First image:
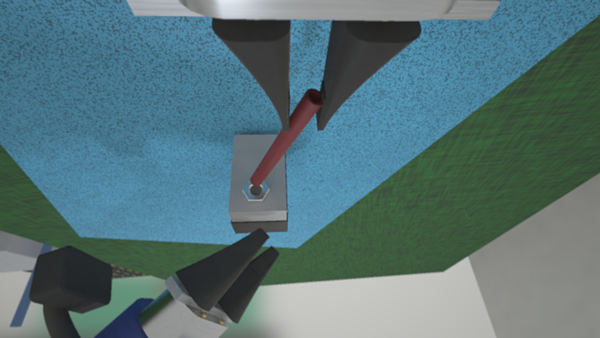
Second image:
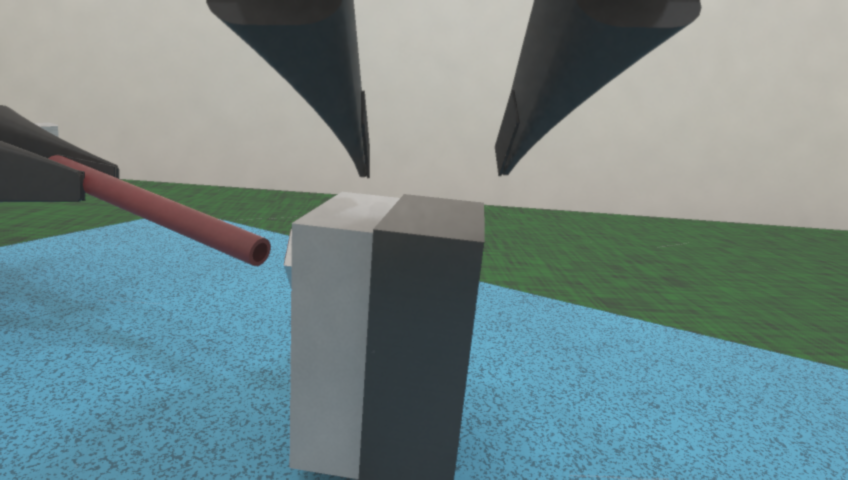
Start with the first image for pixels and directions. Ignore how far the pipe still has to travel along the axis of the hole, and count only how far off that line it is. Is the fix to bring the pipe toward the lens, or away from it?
Toward the lens, 1.1 mm.
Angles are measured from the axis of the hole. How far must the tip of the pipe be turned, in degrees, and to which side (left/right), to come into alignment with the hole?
17 degrees, right
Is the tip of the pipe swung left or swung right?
It's swung left.
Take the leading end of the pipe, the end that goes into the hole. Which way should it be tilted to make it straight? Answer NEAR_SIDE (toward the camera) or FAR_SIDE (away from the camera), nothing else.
NEAR_SIDE
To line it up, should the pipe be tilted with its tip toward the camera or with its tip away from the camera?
Tilt it 10° with its tip toward the camera.
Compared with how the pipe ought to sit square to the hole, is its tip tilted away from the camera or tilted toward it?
Away from the camera
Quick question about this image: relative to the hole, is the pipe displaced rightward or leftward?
It's displaced rightward.
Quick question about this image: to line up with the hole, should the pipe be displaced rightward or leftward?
It should be displaced leftward.
